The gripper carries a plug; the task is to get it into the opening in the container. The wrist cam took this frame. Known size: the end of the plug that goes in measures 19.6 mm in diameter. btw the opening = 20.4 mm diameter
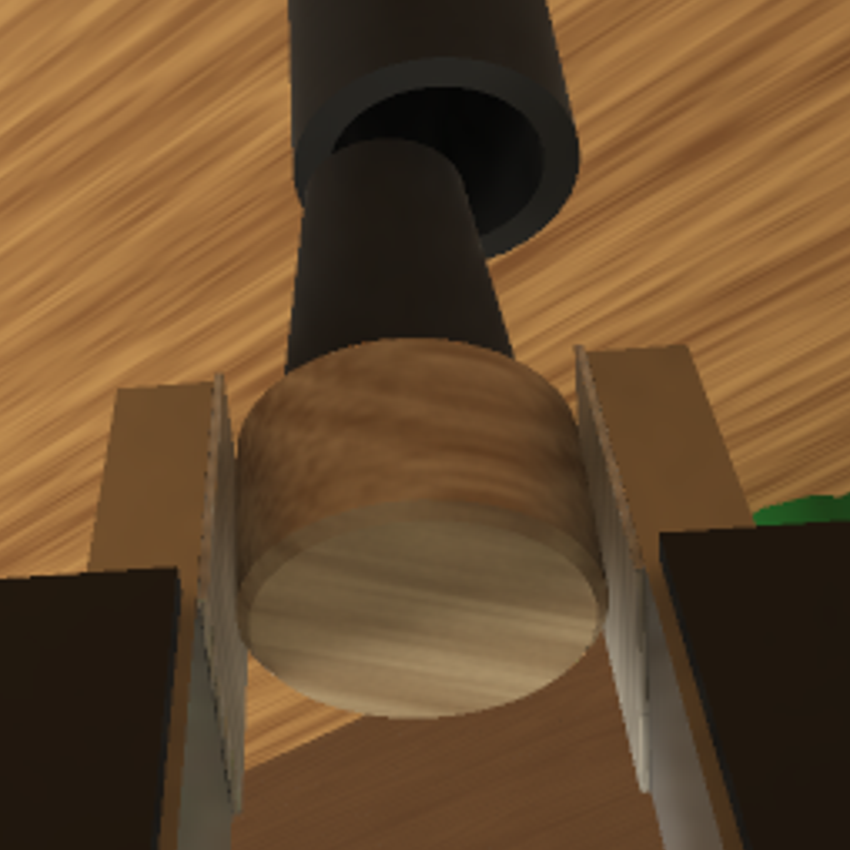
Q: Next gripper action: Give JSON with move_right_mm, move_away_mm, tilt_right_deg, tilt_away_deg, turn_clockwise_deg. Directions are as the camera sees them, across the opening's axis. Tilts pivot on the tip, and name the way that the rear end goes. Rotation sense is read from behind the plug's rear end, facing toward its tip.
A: {"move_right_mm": 5.1, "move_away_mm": -1.2, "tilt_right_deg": 0, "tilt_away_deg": 0, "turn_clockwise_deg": 0}
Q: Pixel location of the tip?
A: [384, 198]
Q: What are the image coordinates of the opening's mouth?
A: [435, 169]
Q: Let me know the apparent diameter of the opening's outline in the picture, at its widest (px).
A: 216
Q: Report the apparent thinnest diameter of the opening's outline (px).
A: 158
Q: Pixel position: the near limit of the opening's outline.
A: [428, 87]
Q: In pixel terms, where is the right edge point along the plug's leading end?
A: [463, 190]
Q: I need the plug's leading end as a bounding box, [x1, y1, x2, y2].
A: [304, 138, 463, 254]
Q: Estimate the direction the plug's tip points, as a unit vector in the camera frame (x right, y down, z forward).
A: [0.01, -0.63, 0.78]
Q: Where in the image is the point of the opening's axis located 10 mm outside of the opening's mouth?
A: [445, 244]
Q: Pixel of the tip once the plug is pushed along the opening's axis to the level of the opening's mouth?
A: [382, 183]
